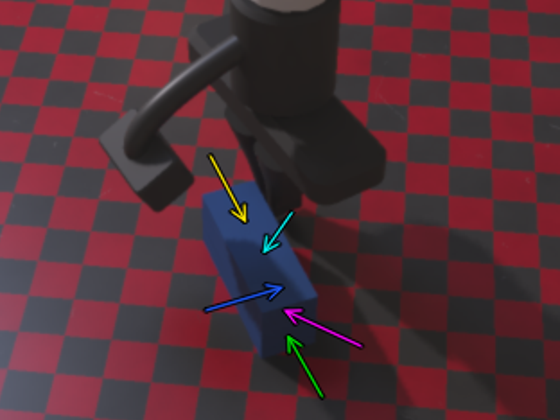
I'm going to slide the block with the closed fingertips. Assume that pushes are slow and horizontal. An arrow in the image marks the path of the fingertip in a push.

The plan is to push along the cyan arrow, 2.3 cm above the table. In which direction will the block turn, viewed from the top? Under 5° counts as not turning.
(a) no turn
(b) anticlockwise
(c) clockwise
b
